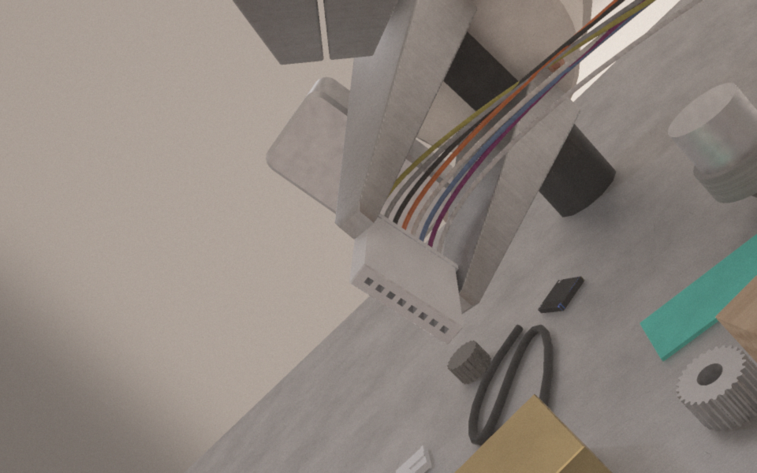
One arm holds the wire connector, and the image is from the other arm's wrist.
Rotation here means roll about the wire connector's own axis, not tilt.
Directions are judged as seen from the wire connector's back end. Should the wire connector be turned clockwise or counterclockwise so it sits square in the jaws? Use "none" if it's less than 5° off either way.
Counterclockwise
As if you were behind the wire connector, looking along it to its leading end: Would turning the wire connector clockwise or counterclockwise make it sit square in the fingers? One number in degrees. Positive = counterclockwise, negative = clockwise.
7
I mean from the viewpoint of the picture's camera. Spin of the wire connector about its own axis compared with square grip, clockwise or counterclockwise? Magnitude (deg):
7° counterclockwise
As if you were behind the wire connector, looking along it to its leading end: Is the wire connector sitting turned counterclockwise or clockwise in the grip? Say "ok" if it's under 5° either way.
Clockwise
